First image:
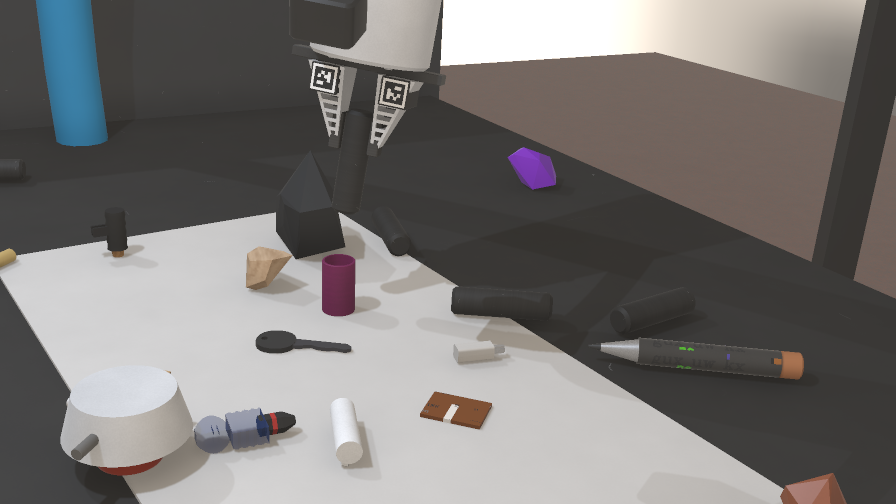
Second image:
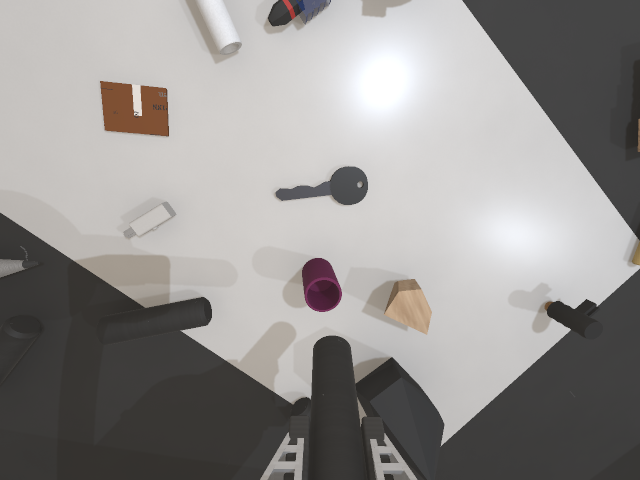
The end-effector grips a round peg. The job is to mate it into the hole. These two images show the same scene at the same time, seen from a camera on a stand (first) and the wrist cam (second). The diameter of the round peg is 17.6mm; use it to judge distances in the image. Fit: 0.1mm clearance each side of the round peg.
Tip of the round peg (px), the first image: (345, 211)
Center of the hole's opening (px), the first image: (338, 260)
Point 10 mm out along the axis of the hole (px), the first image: (339, 244)
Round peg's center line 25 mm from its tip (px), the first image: (351, 172)
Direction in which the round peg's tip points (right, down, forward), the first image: [-0.19, 0.95, 0.26]
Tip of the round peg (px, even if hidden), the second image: (331, 347)
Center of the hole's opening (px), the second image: (323, 295)
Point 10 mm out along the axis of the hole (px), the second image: (325, 303)
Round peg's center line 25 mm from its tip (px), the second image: (333, 394)
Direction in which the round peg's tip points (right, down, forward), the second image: [0.01, -0.39, 0.92]
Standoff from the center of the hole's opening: 27.2 mm
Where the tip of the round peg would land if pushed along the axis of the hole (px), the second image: (324, 317)
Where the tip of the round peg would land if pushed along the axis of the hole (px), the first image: (344, 252)
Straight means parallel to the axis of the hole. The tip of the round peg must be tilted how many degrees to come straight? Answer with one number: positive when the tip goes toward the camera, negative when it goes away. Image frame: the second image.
-6°
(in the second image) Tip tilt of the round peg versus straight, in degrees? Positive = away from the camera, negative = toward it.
-6°
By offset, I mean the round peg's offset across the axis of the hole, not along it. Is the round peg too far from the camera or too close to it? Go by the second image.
Too far from the camera, by 13.5 mm.
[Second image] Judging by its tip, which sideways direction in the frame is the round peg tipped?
Right
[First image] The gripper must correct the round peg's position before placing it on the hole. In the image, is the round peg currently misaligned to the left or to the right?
To the right
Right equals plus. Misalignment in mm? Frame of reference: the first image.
3.4 mm
